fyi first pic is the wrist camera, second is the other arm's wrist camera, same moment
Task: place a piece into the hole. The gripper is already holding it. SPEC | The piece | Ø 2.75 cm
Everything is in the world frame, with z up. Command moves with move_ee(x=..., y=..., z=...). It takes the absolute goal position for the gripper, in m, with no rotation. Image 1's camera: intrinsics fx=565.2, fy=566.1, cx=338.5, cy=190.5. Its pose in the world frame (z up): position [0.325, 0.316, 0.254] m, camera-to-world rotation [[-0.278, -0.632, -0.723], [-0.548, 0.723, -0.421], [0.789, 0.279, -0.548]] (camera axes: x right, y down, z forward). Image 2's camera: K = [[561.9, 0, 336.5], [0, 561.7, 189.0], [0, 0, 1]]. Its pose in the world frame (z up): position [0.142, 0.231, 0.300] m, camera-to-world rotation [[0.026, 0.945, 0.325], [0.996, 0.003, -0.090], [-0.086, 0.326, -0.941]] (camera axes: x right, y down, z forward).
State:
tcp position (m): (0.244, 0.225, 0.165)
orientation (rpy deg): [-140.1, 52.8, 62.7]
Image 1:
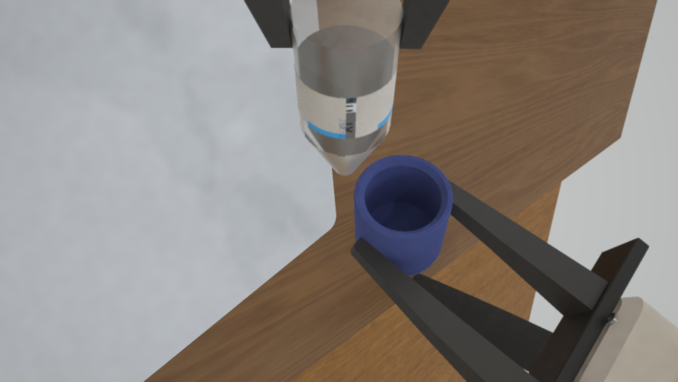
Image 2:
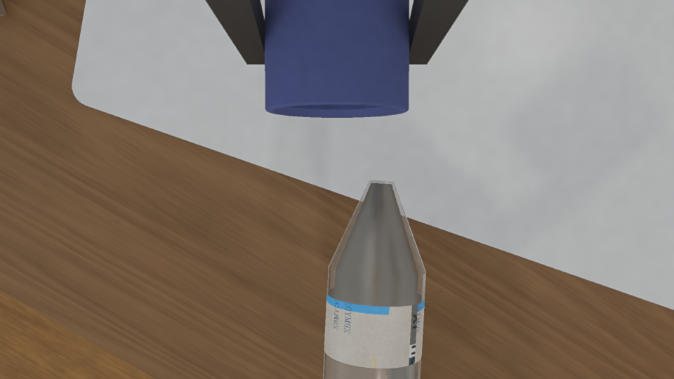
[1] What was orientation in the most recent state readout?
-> [-140.1, 52.8, 62.7]
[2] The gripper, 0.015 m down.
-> move_ee(x=0.244, y=0.225, z=0.150)
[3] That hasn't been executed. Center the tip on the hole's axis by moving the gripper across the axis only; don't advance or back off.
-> move_ee(x=0.239, y=0.214, z=0.182)
